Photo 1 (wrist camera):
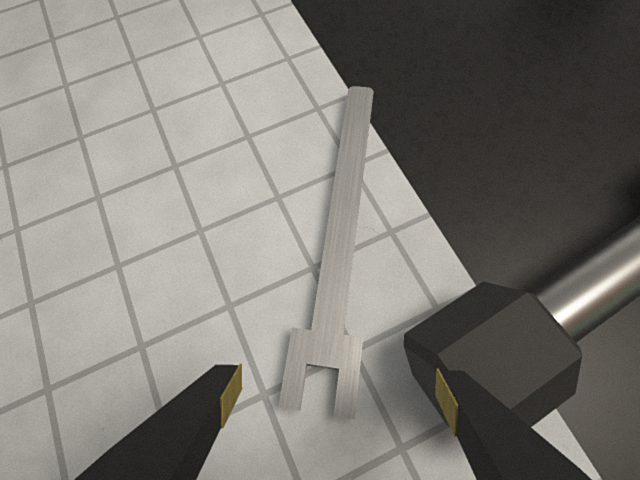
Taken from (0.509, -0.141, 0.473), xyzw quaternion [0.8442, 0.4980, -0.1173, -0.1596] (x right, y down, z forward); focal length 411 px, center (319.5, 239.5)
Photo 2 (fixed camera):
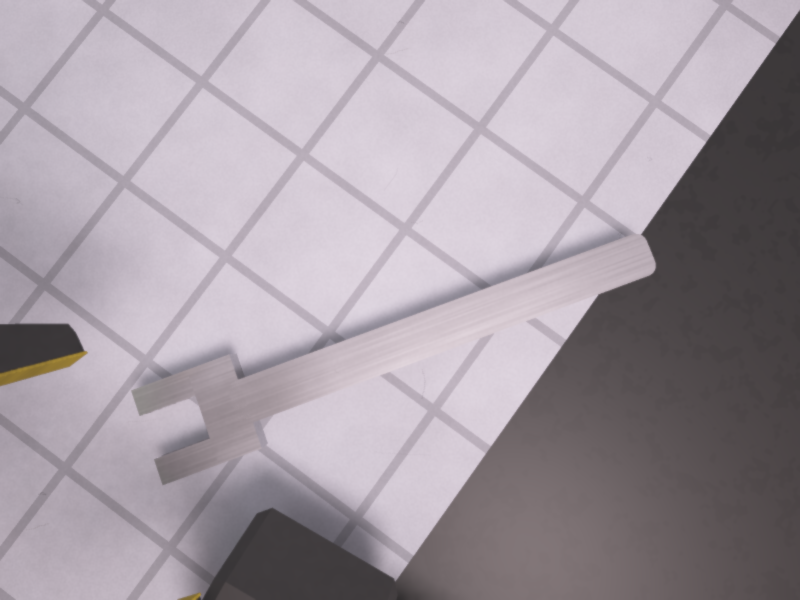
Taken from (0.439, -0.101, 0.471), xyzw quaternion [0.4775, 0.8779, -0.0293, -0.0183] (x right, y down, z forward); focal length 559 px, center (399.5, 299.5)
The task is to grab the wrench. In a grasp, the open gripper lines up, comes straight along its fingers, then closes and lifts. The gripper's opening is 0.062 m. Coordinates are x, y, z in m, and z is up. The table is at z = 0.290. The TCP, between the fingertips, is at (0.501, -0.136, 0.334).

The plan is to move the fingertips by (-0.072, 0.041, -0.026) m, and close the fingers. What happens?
The fingers miss it, and close on air.

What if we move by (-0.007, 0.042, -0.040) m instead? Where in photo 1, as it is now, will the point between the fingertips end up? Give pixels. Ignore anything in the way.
(415, 321)

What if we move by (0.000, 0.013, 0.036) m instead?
(382, 342)

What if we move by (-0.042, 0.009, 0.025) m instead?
(296, 230)

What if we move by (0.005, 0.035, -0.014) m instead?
(429, 344)

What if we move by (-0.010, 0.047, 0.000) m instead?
(441, 283)

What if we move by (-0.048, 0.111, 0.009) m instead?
(529, 115)
